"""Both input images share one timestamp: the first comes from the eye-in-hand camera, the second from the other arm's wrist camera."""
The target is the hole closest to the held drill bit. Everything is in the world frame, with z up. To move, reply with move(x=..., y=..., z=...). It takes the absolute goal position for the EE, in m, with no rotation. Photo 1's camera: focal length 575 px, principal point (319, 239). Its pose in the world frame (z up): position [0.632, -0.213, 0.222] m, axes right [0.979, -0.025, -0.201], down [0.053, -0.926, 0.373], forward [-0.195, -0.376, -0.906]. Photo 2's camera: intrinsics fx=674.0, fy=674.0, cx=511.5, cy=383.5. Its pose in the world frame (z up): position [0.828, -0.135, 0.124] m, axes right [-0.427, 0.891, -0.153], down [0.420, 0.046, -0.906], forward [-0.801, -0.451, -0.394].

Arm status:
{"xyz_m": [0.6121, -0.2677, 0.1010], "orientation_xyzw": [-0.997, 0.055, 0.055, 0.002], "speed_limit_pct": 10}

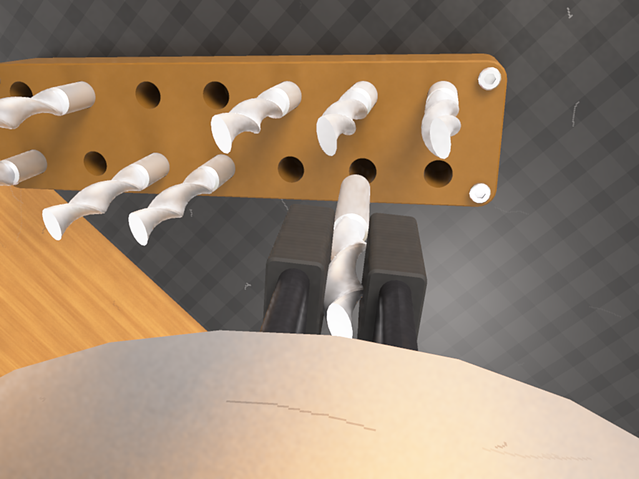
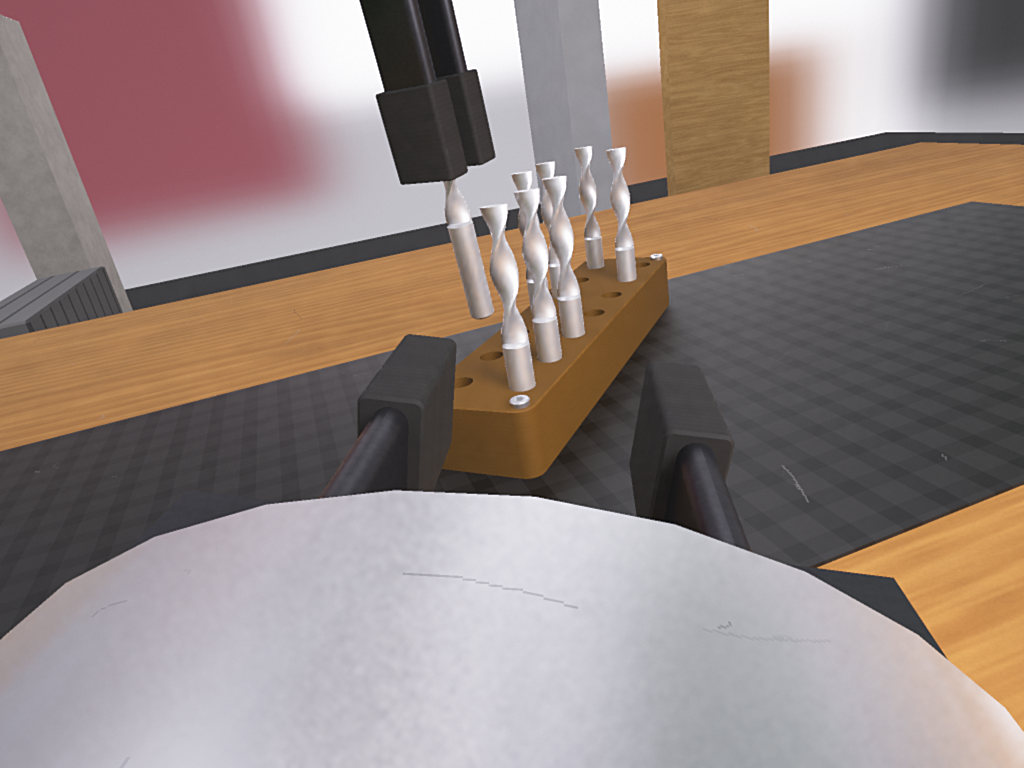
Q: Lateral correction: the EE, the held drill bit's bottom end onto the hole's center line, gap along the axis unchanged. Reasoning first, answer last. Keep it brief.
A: Now at [0.6121, -0.2677, 0.1010]
Move by [0.0000, 0.0007, 0.0000]
x: 0.6121 + 0.0000 = 0.6121
y: -0.2677 + 0.0007 = -0.2670
z: 0.1010 + 0.0000 = 0.1010
Answer: move(x=0.6121, y=-0.2670, z=0.1010)
